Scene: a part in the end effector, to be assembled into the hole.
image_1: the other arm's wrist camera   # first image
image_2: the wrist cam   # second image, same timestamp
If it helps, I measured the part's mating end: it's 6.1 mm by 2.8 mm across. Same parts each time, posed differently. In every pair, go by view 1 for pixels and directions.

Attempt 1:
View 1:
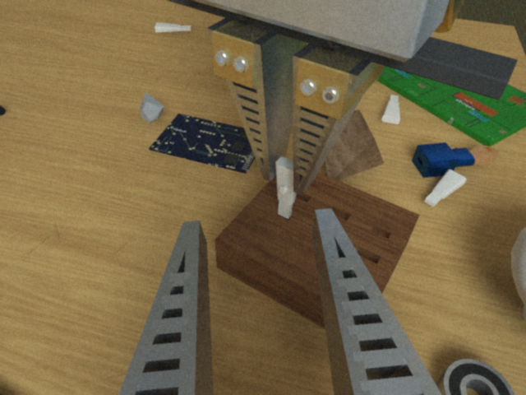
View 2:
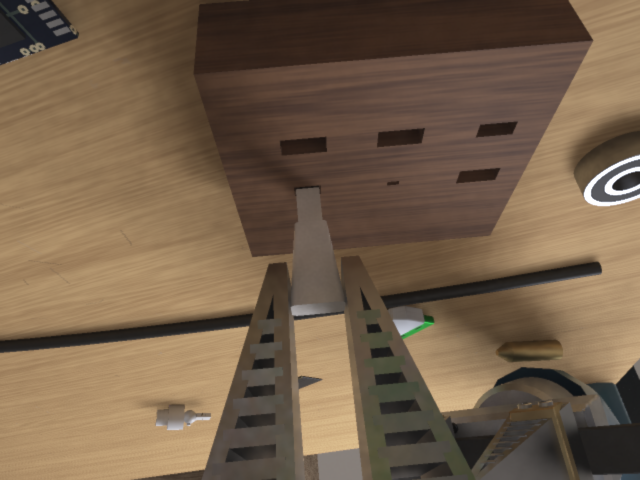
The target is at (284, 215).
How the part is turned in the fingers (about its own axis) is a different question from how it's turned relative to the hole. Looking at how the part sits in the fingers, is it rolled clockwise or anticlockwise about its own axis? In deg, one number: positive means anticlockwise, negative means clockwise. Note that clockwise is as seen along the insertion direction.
0

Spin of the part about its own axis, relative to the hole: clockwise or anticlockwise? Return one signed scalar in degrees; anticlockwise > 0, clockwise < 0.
0

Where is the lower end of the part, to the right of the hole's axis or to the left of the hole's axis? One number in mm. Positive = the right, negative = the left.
0

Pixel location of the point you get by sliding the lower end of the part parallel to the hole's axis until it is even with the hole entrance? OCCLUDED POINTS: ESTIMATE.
(284, 215)

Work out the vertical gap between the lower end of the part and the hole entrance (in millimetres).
0

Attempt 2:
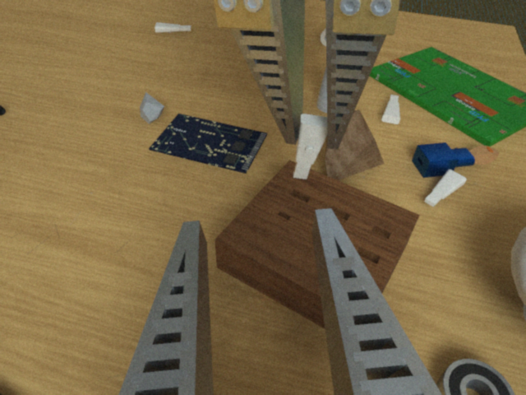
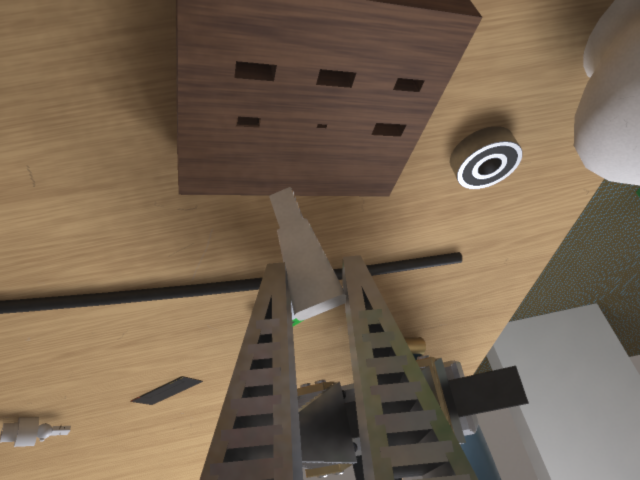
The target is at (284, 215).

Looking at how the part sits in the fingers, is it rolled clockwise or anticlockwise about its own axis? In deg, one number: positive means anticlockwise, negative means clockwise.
13

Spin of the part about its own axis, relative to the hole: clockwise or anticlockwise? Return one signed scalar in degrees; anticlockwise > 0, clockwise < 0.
29

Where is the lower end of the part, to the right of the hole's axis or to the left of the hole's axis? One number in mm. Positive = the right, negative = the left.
5

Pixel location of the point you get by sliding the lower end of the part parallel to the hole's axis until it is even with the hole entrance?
(294, 218)

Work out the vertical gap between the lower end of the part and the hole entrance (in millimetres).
29

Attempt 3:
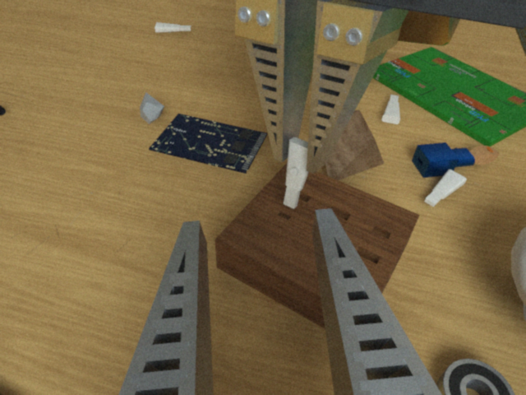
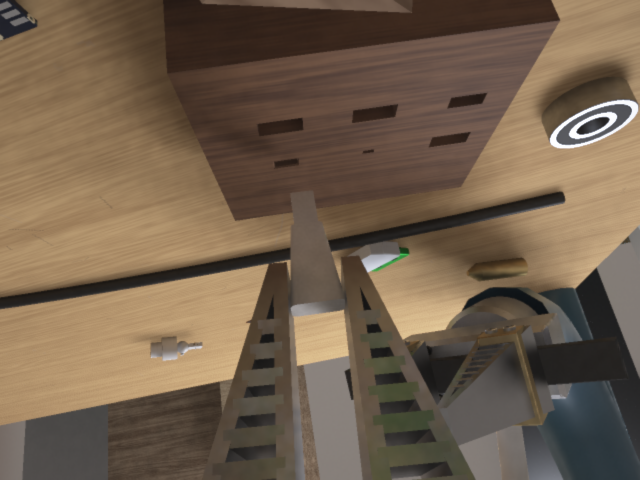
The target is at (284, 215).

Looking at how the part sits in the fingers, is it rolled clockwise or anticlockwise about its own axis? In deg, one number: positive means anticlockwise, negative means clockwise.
-1

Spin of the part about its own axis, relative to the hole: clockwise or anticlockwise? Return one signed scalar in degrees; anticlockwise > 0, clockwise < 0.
-1

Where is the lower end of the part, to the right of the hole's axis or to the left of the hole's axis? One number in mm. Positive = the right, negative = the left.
2

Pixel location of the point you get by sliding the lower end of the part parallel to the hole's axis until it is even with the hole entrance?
(288, 218)

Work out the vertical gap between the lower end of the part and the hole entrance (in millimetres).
10

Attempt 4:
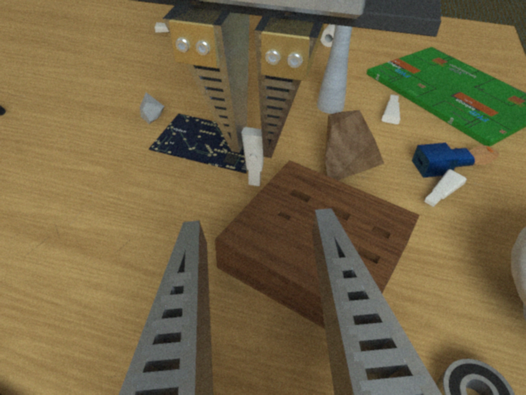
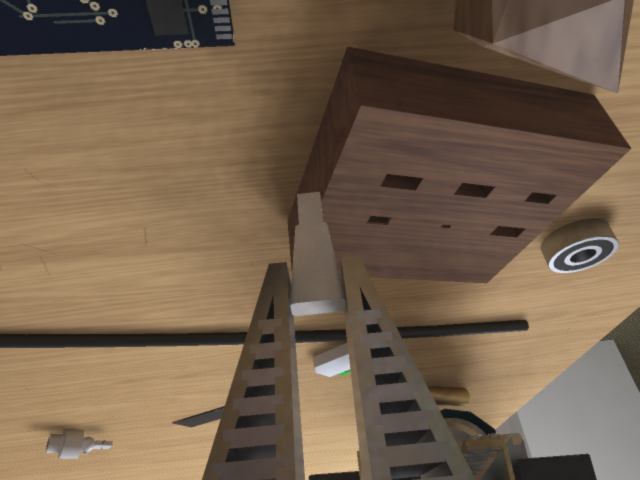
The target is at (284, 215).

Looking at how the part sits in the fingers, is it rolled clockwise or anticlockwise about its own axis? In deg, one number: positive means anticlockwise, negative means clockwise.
3

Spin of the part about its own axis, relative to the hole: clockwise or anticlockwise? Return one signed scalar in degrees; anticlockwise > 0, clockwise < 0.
20

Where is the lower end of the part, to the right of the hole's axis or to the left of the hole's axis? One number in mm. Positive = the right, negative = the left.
-17

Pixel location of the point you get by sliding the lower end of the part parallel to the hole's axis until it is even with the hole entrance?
(254, 186)

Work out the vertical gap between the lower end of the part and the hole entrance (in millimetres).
2
